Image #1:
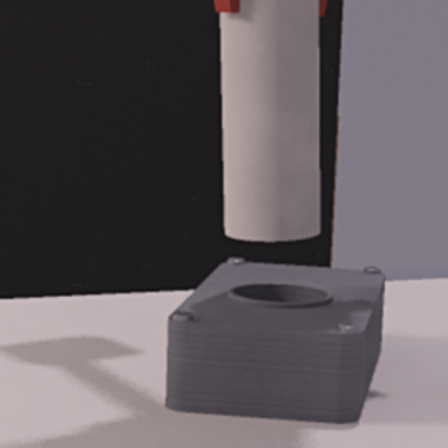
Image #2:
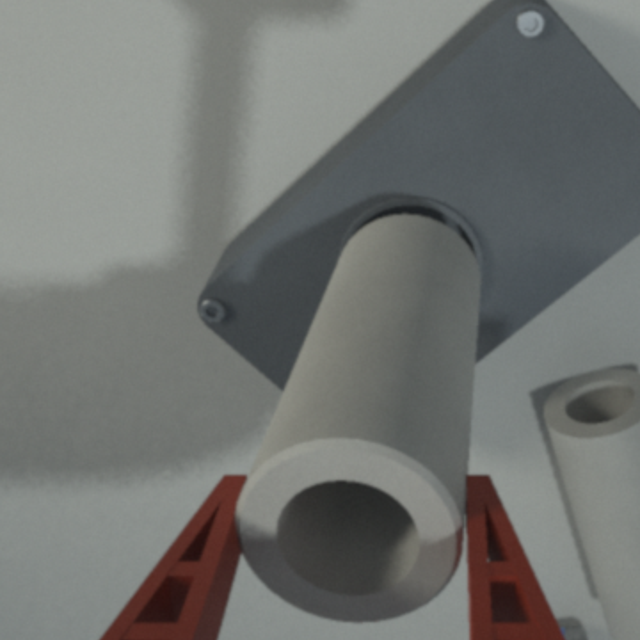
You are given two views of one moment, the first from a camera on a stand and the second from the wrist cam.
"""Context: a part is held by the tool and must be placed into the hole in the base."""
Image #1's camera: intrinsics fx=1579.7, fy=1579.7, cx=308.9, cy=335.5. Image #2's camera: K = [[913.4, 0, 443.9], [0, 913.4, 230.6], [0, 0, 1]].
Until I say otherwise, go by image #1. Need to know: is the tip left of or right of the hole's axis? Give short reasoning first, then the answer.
Tip at (272, 232), hole at (280, 292)
Gap along the axis ≈ 21.3 mm
Pushed straight in, it lands at (270, 289)
Its miss has a component of 10.4 px left
Scale that way ≈ 2.76 px/mm
Offset = 10.4 / 2.76 = 3.8 mm
Final answer: left
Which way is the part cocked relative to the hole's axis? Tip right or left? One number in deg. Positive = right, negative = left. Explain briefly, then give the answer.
Tip at (272, 232)
50 mm back along its center line: (270, 92)
If it were straight, that would be at (278, 92)
The difference has a component of 7.6 px left
At about 2.83 px/mm, that's 7.6 / 2.83 = 2.7 mm
Its tail end leans asin(2.7 / 50) = 3° that way, so its tip points right
Final answer: 3
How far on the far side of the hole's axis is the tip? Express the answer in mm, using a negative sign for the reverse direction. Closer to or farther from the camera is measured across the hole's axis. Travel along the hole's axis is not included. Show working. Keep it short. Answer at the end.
Image #1: tip at (272, 232), hole at (280, 292)
Image #2: tip at (408, 281), hole at (411, 267)
Let g be the gap along the axis, d the offset away from image #1's camera, and s the offset to the right in image #1
s ≈ -3.8 mm
In image #1 it looks 21.8 mm out along the axis: 0.98 g + 0.19 d = 21.8
In image #2 it looks 3.5 mm out along the axis: 0.42 g - 0.74 d + 0.52 s = 3.5
Solving: g = 21.3 mm, d = 4.7 mm
Final answer: 4.7
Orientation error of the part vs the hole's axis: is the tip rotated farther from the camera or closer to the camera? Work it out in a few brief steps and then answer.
If it were straight, the part would be seen about 81° from end-on
It's seen about 79° from end-on
Its tail end leans 81 - 79 = 2° closer to the camera, so its tip points farther from the camera
Final answer: farther
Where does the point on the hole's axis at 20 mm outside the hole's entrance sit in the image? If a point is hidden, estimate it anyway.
(282, 238)
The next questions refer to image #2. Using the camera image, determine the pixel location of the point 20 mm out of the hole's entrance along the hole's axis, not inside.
(408, 302)
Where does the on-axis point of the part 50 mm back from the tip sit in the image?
(381, 397)
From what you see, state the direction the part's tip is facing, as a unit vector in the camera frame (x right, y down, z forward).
[0.06, -0.38, 0.92]
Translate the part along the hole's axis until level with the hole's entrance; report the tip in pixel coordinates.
(411, 245)
